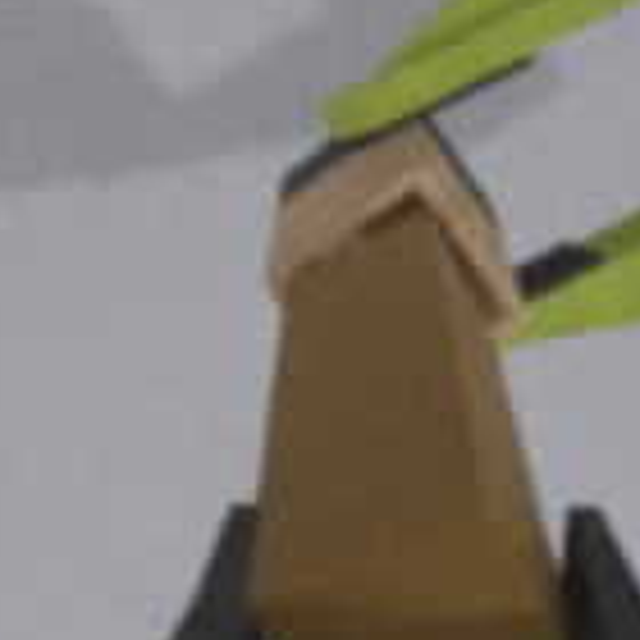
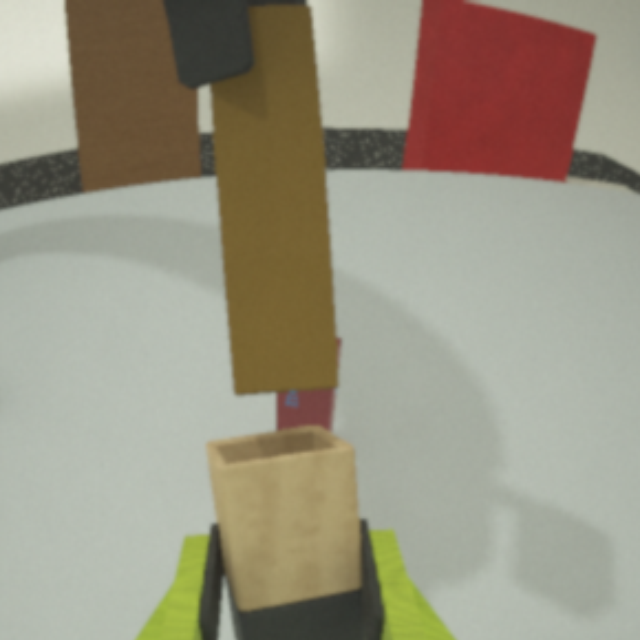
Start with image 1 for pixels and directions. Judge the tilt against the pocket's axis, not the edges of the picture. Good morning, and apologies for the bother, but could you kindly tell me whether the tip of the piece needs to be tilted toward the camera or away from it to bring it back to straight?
Toward
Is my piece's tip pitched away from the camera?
Yes.
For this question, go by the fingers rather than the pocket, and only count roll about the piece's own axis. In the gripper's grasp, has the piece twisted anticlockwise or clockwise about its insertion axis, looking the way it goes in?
Anticlockwise
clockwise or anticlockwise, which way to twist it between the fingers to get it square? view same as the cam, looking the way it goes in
clockwise
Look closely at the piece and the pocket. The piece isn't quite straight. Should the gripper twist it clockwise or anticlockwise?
anticlockwise
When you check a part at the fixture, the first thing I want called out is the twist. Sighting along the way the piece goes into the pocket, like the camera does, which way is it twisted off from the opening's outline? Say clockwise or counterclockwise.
clockwise
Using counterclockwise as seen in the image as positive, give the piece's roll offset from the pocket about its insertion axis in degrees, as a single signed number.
-9
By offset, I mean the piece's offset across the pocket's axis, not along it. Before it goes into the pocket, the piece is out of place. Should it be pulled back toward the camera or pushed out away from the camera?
Pushed out
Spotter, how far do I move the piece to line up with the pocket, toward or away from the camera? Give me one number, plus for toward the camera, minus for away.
-2.7 mm
